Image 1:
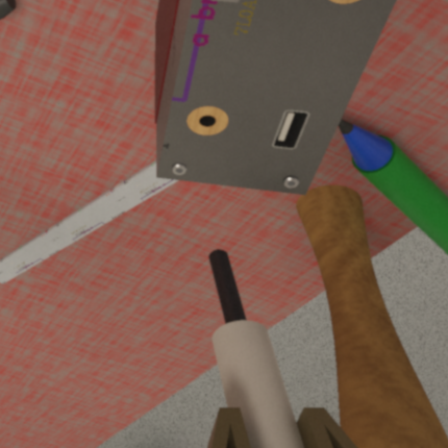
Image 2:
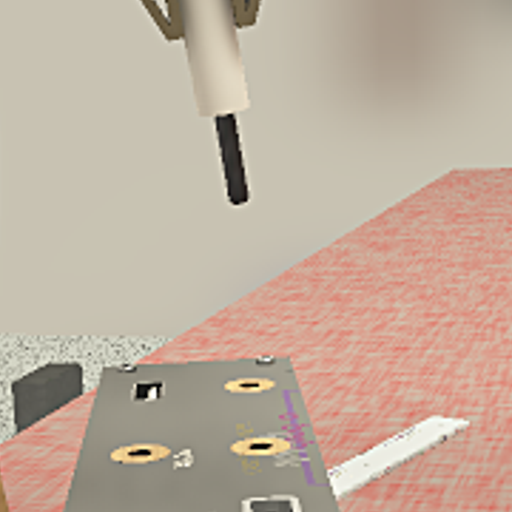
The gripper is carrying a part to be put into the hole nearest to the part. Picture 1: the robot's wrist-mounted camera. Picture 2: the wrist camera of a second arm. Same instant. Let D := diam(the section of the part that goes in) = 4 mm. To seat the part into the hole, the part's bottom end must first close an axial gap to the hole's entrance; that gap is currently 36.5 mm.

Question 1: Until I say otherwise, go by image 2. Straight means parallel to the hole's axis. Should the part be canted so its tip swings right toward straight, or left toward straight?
Left
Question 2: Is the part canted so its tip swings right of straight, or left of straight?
Right
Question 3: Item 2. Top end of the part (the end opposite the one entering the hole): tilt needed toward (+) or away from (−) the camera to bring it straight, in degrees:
-5°
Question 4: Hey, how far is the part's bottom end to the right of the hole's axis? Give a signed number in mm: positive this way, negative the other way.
0
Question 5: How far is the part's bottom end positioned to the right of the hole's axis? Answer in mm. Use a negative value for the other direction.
0
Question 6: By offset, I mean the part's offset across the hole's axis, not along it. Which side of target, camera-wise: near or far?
Far.
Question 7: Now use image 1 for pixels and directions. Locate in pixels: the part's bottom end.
(217, 253)
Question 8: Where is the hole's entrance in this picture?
(207, 121)
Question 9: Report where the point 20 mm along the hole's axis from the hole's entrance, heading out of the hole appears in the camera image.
(213, 183)
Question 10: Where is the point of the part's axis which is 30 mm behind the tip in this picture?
(258, 405)
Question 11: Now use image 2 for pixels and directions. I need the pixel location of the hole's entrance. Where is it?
(249, 385)
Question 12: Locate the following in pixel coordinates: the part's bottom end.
(239, 202)
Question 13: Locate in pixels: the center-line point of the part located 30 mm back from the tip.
(212, 47)
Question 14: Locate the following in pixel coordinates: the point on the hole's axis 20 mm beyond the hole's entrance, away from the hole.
(244, 287)
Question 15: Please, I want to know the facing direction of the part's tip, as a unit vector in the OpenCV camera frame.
[0.17, 0.92, 0.34]
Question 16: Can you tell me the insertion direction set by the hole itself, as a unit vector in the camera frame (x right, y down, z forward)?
[0.05, 0.97, 0.25]
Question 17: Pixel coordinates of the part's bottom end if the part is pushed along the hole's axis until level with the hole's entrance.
(248, 382)
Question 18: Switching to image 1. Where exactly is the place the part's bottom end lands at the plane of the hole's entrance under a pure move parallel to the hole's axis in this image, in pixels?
(206, 127)
